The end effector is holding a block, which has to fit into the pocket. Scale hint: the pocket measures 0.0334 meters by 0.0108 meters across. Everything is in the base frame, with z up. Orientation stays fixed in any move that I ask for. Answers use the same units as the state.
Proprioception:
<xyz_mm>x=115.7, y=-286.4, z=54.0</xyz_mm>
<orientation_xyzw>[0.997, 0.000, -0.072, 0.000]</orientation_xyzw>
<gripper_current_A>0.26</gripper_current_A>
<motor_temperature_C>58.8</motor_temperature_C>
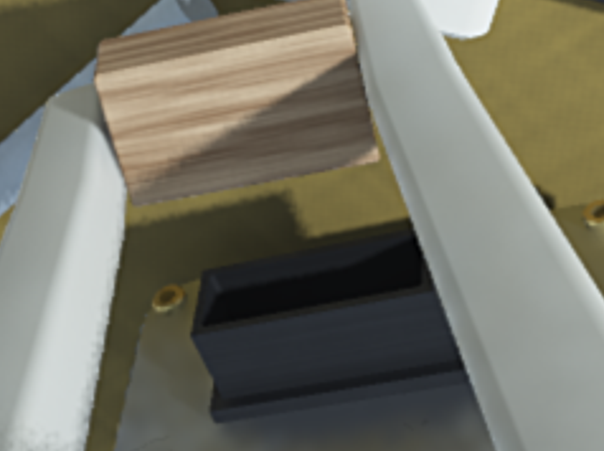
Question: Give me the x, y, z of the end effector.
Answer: x=115.7, y=-286.4, z=54.0

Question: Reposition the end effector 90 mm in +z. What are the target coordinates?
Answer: x=115.7, y=-286.4, z=144.0

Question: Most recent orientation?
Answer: [0.997, 0.000, -0.072, 0.000]
